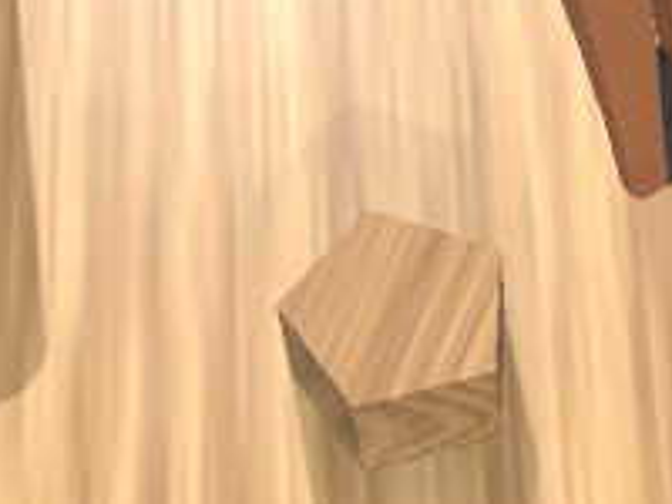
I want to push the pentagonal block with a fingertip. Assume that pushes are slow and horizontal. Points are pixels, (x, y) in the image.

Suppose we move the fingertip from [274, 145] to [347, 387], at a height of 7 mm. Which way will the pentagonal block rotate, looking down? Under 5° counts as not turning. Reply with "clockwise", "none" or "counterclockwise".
counterclockwise
